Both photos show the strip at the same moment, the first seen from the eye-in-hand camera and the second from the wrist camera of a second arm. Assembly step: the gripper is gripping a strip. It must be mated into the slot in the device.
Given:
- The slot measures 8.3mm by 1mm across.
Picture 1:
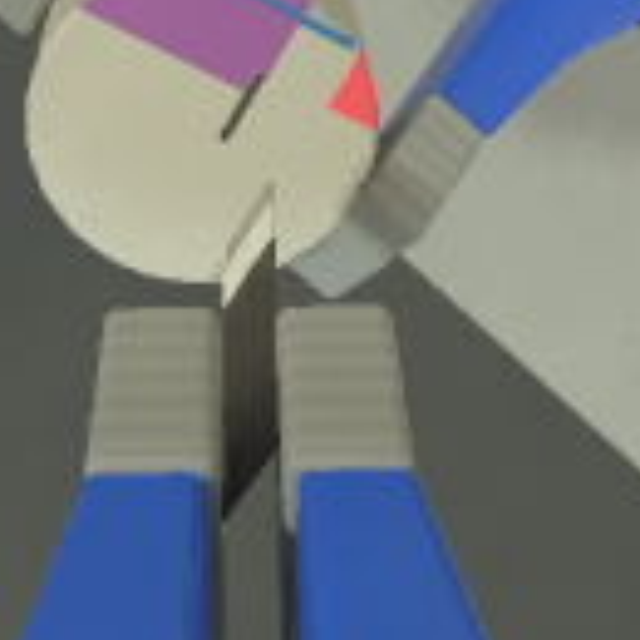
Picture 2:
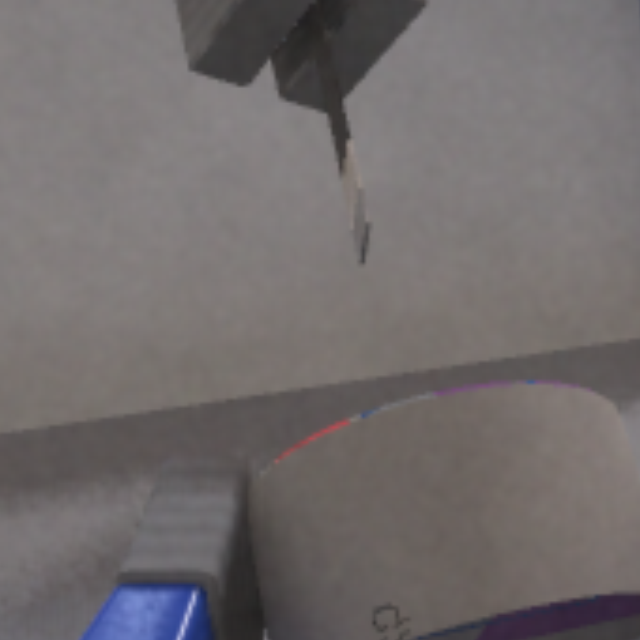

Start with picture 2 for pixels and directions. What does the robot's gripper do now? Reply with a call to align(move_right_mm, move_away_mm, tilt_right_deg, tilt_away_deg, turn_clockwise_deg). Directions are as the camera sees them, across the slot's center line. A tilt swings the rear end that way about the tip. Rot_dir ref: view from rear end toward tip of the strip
align(0.1, 0.1, -1, -1, 0)
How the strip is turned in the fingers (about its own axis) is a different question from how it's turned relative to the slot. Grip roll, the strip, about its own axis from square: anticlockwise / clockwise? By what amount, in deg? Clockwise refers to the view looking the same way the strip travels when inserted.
Clockwise, 30°
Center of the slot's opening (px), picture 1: [242, 109]
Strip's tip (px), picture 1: [249, 215]
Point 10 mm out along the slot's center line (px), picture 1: [245, 152]
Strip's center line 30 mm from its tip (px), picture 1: [249, 417]
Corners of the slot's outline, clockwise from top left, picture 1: [258, 73], [267, 78], [227, 143], [218, 139]
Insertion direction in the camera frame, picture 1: [-0.03, -0.49, 0.87]
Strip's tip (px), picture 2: [365, 244]
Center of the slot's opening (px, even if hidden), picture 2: [417, 452]
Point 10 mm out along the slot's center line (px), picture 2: [393, 356]
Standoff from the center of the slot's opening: 23 mm
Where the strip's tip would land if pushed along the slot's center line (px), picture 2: [417, 452]
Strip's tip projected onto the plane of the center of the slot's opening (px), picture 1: [243, 108]
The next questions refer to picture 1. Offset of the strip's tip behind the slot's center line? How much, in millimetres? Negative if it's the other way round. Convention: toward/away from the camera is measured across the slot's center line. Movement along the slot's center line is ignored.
0
